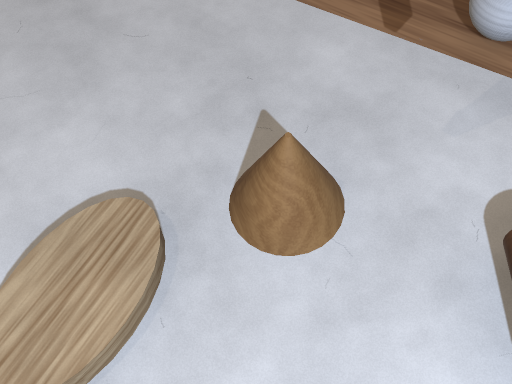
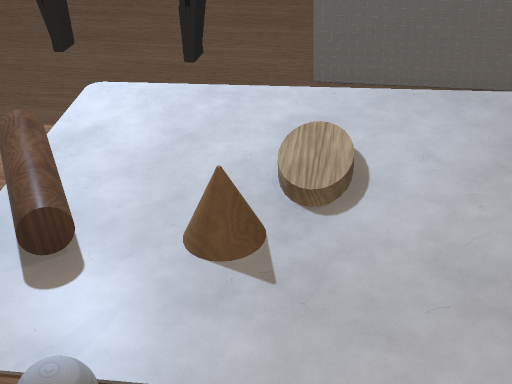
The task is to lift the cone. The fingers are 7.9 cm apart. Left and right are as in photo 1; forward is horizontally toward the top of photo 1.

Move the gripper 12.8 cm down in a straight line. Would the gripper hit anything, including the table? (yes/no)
yes
